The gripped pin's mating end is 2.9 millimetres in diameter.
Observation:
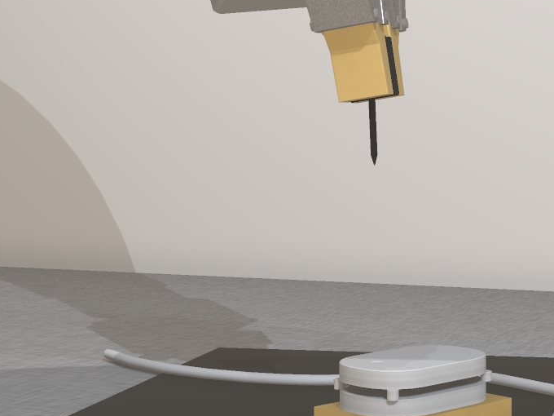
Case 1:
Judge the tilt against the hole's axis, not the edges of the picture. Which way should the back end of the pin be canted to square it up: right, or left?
It should be canted right.
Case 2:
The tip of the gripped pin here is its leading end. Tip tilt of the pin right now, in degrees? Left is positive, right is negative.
-1.6°
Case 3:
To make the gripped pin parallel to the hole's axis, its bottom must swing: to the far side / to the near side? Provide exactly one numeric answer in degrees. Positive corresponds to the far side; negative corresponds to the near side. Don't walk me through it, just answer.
-1.7
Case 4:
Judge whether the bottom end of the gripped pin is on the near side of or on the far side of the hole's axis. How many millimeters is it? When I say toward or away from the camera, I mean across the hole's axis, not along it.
Unclear from this view: somewhere between 6.0 mm to the near side and 5.0 mm to the far side. I'd look again from closer, or from another side.
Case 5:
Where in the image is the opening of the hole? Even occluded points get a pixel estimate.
(377, 362)
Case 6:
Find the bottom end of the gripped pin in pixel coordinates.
(374, 165)
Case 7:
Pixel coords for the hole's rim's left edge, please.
(371, 362)
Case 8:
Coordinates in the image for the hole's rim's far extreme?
(377, 361)
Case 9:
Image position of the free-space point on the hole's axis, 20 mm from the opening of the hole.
(376, 316)
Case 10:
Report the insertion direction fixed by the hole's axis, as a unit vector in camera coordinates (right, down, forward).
[0.01, 1.00, 0.09]
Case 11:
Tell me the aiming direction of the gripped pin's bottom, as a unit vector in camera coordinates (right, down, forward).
[0.04, 0.99, 0.12]
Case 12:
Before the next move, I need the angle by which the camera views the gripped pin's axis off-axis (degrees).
87.0
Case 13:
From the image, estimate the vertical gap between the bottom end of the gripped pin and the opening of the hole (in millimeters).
85.7
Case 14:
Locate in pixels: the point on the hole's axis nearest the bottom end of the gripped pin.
(374, 165)
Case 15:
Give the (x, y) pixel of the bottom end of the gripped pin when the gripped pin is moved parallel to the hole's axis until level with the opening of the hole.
(377, 361)
